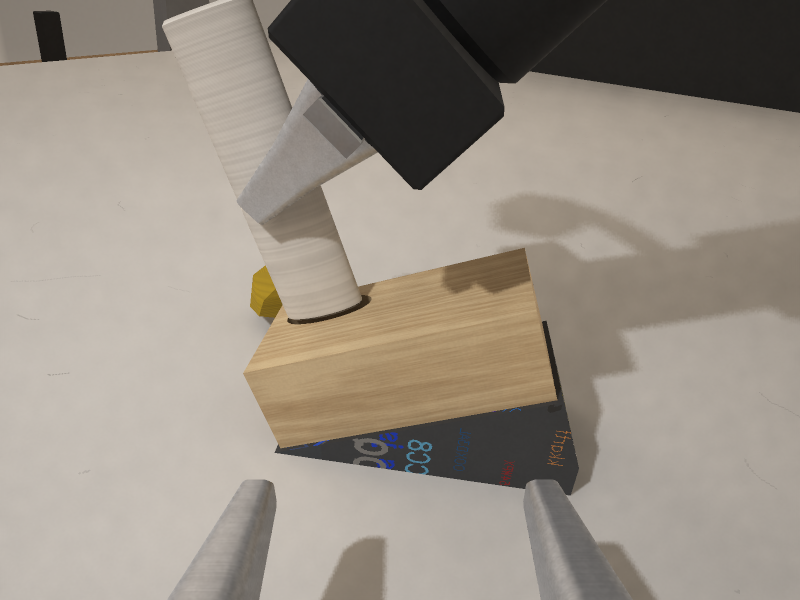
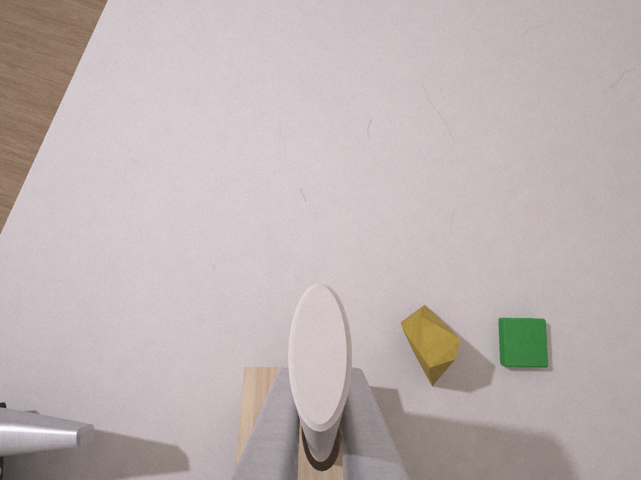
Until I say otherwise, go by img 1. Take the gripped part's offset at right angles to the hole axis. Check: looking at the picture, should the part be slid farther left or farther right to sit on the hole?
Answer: Farther right
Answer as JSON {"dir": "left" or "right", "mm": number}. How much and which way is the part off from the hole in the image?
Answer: {"dir": "left", "mm": 1.1}
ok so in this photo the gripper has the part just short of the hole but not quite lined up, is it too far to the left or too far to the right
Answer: too far to the left
